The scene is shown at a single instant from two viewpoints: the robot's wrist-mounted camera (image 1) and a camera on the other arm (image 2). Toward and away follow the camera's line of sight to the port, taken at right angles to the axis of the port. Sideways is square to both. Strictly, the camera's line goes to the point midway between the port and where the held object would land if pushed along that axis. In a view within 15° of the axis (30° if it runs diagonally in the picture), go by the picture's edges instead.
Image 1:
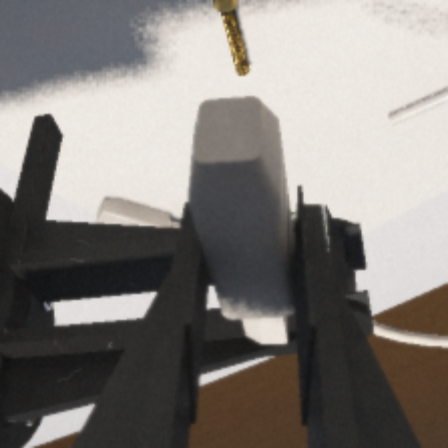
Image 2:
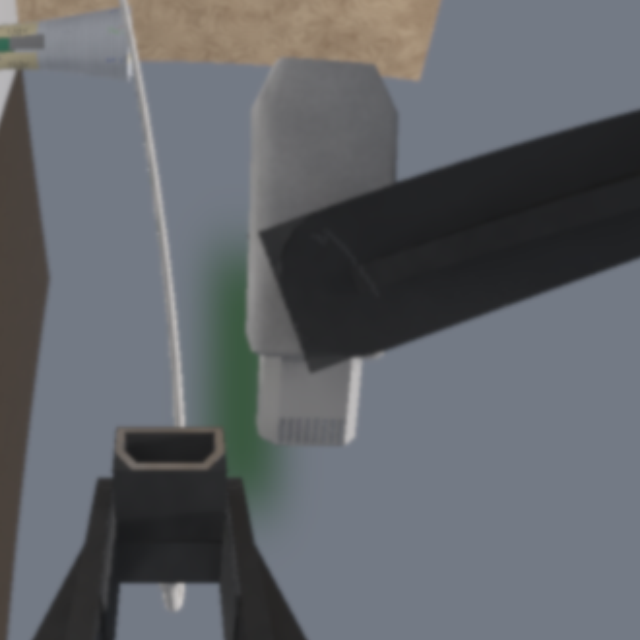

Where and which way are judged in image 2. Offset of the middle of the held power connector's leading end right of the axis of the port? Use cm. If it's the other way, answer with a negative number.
1.93

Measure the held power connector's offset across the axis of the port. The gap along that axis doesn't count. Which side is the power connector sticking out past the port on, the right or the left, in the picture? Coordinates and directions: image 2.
right

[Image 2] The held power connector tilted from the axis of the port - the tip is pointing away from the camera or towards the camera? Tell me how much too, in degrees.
14° towards

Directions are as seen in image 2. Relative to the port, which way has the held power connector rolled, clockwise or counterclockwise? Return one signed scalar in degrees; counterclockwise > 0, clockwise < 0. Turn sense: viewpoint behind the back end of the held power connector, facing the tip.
-2

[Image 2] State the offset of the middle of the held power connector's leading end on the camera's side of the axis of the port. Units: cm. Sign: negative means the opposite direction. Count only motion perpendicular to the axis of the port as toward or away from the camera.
0.38

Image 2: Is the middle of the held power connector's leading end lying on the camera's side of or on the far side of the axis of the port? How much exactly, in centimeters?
0.38 cm to the camera's side

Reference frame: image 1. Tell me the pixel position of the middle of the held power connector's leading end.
[267, 313]

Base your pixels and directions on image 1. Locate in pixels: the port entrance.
[303, 241]

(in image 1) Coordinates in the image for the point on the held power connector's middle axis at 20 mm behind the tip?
[254, 252]

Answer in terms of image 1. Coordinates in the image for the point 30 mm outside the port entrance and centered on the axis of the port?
[251, 148]

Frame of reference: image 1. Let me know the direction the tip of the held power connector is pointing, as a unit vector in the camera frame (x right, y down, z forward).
[0.11, 0.64, 0.76]

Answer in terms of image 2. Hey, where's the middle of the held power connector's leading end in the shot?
[306, 436]

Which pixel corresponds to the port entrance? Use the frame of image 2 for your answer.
[169, 447]

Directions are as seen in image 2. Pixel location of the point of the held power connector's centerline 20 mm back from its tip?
[316, 291]

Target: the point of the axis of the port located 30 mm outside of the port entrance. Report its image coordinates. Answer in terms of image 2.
[169, 255]

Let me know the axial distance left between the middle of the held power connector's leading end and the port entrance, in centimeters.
0.64

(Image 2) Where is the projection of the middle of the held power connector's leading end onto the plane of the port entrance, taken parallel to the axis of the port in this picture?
[301, 472]

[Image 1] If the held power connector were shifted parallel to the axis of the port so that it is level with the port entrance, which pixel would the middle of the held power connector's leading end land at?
[278, 328]
